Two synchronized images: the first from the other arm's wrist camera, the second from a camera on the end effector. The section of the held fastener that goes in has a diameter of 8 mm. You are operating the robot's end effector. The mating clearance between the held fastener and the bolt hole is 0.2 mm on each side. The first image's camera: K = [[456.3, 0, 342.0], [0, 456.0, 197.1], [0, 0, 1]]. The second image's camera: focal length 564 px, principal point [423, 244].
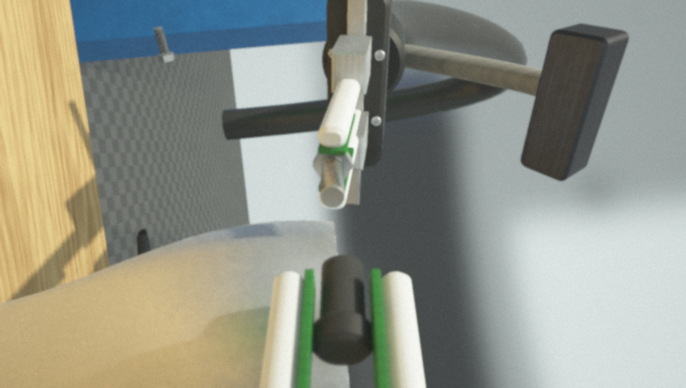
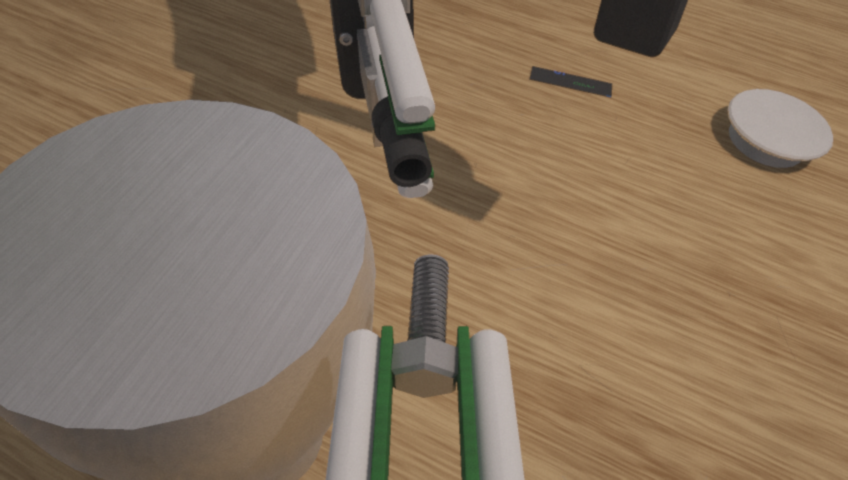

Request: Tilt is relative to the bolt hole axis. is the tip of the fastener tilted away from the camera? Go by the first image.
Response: no

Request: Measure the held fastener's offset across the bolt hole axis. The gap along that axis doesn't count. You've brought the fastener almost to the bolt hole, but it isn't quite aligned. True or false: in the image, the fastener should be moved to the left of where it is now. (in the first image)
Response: False
